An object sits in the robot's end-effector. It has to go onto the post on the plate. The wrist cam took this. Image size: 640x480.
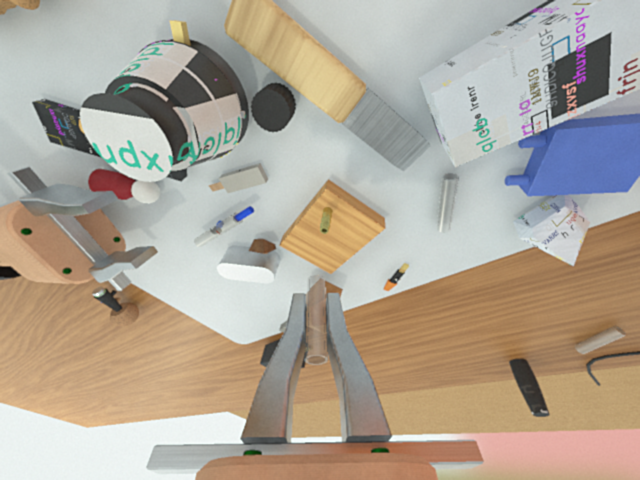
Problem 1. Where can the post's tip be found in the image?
[324, 230]
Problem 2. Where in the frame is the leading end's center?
[315, 280]
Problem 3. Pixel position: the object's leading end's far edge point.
[314, 286]
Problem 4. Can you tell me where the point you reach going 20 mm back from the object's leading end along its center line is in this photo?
[316, 312]
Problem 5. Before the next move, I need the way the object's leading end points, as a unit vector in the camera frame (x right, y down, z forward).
[-0.01, -0.66, 0.75]
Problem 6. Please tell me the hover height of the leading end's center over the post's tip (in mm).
39.0
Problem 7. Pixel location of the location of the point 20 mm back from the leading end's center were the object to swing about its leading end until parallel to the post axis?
[310, 312]
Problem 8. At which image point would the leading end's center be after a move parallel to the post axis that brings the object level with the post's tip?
[324, 234]
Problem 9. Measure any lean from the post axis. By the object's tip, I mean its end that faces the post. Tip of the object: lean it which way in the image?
Right
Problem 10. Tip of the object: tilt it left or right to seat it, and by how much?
Right by 8°
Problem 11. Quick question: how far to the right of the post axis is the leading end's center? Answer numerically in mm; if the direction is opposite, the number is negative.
+0.5
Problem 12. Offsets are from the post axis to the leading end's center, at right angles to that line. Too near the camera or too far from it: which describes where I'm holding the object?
Too far from it.
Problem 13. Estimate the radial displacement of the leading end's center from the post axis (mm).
3.0
